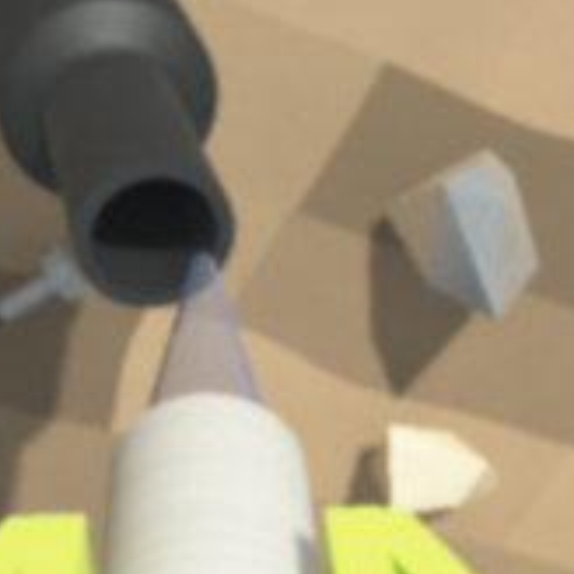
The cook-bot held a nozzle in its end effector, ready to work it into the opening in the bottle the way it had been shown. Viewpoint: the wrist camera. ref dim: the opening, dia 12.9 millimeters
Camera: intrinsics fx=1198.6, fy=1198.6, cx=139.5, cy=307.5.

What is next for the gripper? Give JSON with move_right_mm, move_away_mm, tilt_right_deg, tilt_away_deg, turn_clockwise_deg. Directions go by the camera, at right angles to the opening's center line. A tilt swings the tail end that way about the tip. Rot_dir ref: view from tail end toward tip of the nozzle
{"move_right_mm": -3.4, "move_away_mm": 0.5, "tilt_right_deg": 10, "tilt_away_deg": 5, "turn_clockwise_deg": 0}
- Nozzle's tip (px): (203, 264)
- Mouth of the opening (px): (154, 236)
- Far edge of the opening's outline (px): (174, 288)
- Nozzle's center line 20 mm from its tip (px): (205, 382)
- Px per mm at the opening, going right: 10.1
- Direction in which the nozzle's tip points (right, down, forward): [0.04, -0.49, 0.87]
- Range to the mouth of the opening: 11.8 cm
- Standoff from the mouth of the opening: 9 mm
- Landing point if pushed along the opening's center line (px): (185, 220)
